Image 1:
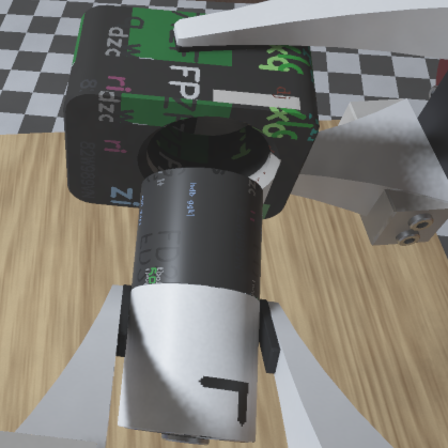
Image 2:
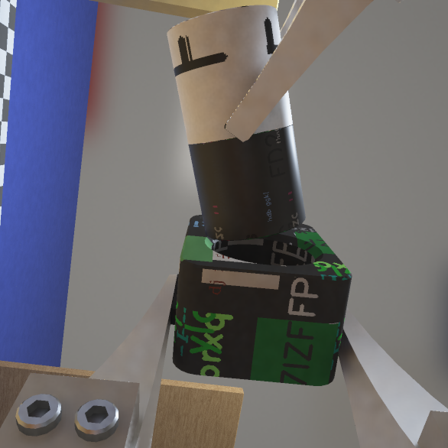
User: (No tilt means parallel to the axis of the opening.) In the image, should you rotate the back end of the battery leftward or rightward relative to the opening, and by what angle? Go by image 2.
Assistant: Rightward, 15°
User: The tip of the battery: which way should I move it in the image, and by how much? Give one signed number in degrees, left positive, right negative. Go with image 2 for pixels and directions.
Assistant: 15°
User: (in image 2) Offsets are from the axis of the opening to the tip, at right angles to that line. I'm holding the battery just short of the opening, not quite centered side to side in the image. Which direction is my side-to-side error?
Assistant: Leftward.
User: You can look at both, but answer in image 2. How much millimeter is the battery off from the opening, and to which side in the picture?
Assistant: 2.7 mm to the left
